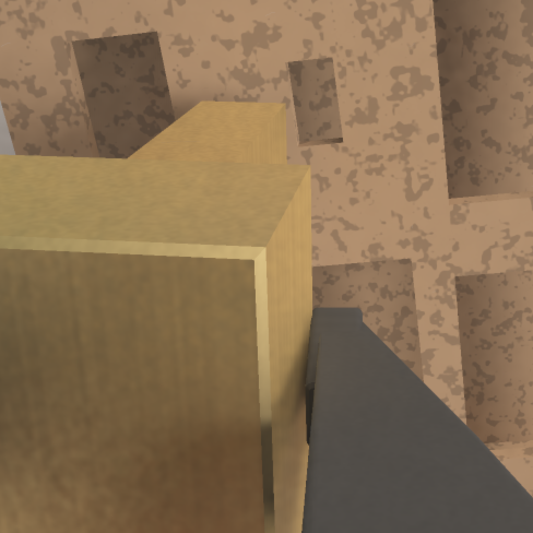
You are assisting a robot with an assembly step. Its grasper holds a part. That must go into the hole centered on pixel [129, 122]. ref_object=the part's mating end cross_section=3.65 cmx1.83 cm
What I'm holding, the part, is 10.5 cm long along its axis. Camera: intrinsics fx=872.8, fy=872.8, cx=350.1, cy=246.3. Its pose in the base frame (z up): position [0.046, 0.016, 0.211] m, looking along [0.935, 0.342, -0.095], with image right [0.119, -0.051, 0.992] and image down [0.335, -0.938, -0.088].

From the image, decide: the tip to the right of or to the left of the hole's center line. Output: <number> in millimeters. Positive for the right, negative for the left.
29.0
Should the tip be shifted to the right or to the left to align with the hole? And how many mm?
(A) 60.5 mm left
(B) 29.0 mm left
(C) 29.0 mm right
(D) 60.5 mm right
B
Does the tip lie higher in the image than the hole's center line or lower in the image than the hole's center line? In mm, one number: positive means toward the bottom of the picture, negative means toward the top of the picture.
10.1
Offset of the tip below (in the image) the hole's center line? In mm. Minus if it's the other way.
10.1
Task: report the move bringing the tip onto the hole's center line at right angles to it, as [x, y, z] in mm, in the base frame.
[-9.2, 9.8, -27.6]
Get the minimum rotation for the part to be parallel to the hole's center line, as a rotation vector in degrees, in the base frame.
[-2, 2, 3]
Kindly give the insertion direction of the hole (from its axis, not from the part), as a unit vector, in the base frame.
[0.73, 0.69, 0.00]
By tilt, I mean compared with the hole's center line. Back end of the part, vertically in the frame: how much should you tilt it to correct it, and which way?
2°, down
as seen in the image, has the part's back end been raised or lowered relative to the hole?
it's been raised.
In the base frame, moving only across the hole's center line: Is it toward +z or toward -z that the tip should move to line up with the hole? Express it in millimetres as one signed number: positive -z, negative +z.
27.6
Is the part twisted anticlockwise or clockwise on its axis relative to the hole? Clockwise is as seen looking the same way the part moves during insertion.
Clockwise
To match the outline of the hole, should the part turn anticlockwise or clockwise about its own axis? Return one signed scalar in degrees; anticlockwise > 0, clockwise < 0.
7
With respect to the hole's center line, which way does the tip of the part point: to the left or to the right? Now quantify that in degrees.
Right, 3°
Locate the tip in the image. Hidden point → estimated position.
[248, 181]
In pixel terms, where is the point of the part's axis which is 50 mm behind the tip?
[184, 267]
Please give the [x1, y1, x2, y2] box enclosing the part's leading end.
[209, 105, 284, 254]
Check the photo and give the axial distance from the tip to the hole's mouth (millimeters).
11.3 mm
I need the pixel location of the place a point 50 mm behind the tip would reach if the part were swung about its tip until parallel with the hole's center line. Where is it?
[201, 278]
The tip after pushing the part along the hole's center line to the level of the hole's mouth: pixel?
[255, 166]
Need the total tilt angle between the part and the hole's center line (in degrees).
4°
